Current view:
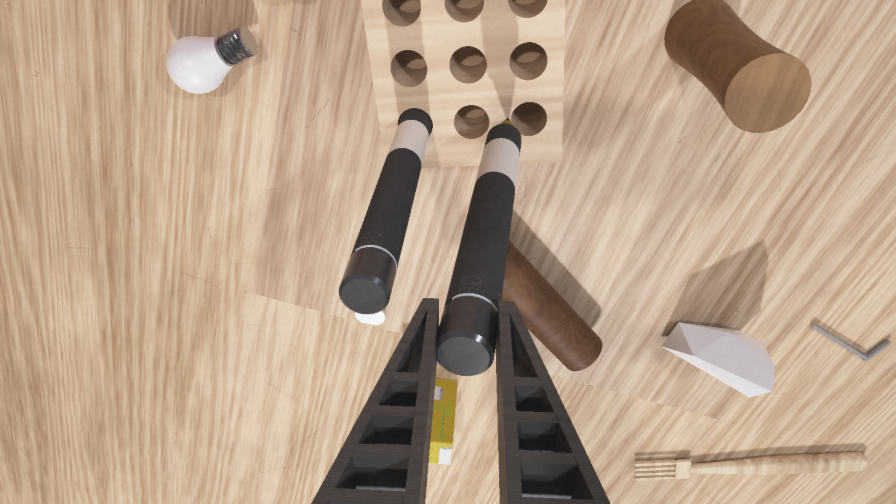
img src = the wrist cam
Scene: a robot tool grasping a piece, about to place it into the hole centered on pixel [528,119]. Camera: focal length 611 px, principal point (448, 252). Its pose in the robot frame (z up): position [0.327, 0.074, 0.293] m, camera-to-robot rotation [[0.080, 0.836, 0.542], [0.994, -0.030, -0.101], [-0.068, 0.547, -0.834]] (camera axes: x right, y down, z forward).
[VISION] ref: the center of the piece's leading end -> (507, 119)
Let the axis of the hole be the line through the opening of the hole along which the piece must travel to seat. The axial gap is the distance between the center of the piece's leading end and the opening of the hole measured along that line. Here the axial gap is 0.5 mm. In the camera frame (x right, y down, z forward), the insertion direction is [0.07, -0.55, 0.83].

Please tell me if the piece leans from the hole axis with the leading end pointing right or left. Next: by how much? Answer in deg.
4.7 degrees right
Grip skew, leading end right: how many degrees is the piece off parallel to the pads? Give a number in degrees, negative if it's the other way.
6.0
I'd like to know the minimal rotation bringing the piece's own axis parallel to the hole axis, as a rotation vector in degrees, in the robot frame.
[-5, 0, 0]
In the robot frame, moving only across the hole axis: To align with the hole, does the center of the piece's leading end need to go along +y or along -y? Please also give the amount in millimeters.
9 mm +y
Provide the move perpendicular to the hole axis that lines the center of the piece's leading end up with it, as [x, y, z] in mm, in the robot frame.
[0.5, 8.9, 0.0]
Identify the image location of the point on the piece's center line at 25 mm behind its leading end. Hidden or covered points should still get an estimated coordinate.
(503, 143)
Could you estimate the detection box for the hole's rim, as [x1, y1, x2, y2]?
[510, 101, 546, 136]
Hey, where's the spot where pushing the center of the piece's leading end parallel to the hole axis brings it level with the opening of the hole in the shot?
(507, 119)
